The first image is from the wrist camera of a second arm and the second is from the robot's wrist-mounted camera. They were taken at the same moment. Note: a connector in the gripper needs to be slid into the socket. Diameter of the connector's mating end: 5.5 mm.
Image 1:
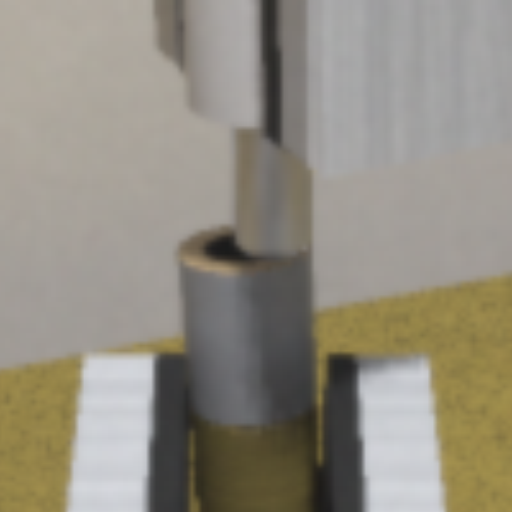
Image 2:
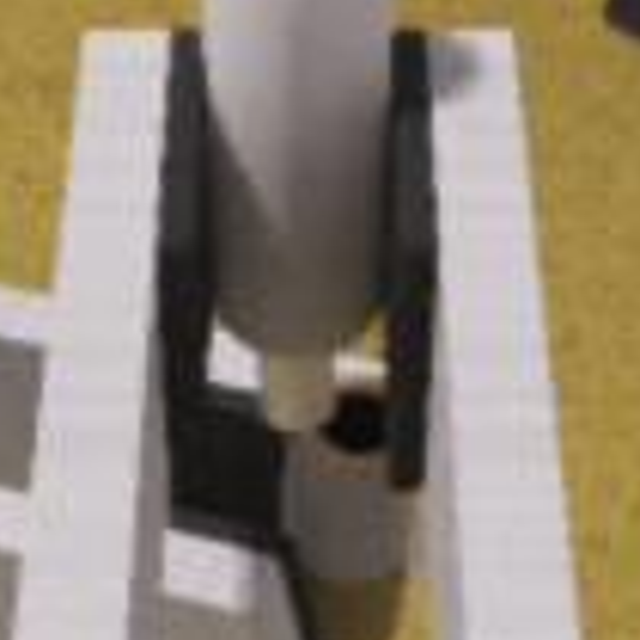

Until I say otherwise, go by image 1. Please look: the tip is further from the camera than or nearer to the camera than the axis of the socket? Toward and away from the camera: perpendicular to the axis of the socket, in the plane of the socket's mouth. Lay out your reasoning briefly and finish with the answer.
Image 1: tip at x=273, y=248, socket at x=244, y=248
Image 2: tip at x=296, y=409, socket at x=359, y=422
Let g be the gap along the axis, d the offset away from image 1's camera, and s the offset to the right in image 1
s ≈ 2.1 mm
In image 1 it looks -0.2 mm out along the axis: 0.93 g + 0.36 d = -0.2
In image 2 it looks -4.5 mm across the axis (right is positive): 0.96 d - 0.29 s = -4.5
Solving: g = 1.4 mm, d = -4.1 mm
Answer: nearer
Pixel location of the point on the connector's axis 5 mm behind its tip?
x=272, y=182
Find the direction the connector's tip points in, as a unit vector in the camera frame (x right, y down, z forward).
[0.02, 0.84, 0.54]
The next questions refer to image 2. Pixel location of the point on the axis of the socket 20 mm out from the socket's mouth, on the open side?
x=384, y=217
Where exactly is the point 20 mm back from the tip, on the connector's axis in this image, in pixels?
x=297, y=200
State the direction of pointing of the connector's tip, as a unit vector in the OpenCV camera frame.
[0.01, 0.74, 0.67]
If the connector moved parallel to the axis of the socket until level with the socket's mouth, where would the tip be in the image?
x=295, y=422
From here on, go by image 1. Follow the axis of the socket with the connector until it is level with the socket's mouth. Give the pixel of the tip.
x=274, y=267
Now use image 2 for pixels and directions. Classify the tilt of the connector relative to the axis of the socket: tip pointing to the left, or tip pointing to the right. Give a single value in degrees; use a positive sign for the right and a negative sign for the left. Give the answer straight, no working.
4
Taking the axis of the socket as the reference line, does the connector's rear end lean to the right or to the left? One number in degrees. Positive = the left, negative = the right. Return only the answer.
4
